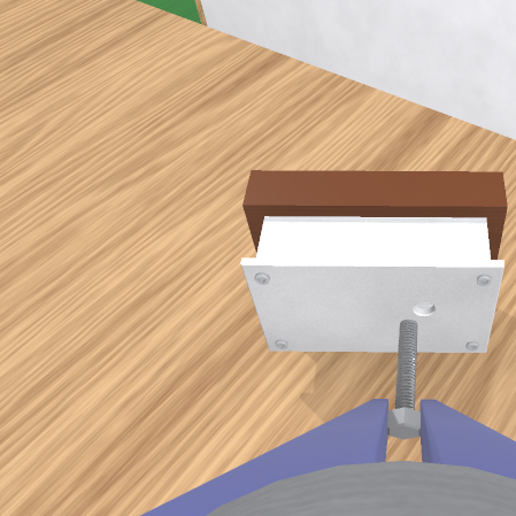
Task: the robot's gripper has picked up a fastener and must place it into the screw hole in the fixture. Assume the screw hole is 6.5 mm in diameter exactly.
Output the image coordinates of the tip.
(408, 324)

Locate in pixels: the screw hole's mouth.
(424, 309)

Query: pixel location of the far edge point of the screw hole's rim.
(424, 315)

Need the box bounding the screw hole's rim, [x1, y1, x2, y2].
[414, 302, 434, 315]

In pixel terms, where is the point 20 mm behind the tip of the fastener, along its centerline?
(406, 378)

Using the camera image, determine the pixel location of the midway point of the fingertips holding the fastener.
(404, 415)

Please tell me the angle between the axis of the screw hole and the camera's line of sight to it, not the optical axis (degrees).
51.5

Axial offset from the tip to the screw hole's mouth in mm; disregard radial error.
4.8 mm

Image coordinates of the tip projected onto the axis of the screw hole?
(424, 321)

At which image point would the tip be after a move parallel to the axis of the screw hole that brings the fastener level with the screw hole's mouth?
(408, 312)

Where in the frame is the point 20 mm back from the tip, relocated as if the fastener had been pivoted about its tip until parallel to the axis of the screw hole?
(408, 377)

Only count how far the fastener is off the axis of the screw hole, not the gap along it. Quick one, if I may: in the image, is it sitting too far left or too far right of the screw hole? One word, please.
left

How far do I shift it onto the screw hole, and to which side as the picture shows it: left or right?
5.1 mm to the right

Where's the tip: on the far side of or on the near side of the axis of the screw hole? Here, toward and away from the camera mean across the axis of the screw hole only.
far side

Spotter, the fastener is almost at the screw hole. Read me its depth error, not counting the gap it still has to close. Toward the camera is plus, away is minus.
-1.5 mm

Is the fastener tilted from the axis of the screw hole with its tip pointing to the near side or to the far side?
near side
